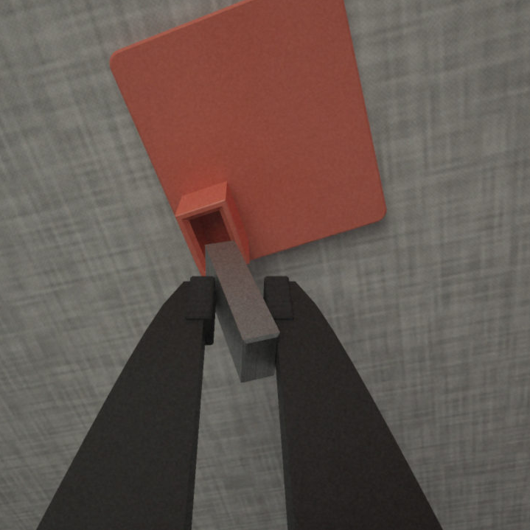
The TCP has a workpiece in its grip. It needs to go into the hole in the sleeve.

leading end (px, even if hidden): [219, 261]
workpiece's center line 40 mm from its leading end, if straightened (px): [213, 332]
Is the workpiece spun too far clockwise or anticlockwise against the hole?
clockwise
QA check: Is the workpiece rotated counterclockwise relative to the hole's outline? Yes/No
No
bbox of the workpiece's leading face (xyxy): [206, 241, 231, 281]
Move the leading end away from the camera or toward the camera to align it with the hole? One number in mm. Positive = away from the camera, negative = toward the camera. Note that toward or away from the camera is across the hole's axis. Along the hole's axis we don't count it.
-3.3
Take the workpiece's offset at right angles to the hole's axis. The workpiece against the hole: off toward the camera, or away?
away
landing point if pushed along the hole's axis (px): [220, 249]
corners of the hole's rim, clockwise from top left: [188, 222], [219, 212], [237, 258], [207, 267]
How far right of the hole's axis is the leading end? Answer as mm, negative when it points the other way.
2.9
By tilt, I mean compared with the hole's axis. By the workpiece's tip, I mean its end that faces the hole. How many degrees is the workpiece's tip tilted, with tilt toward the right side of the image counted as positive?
-18°
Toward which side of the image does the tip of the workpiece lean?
Left
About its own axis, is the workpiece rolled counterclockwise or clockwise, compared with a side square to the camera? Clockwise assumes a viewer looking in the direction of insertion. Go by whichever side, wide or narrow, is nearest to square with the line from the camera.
clockwise
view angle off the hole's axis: 25°
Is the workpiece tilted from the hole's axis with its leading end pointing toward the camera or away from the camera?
toward
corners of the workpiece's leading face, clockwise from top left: [206, 244], [231, 241], [230, 277], [207, 281]
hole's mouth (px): [213, 240]
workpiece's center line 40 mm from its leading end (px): [256, 350]
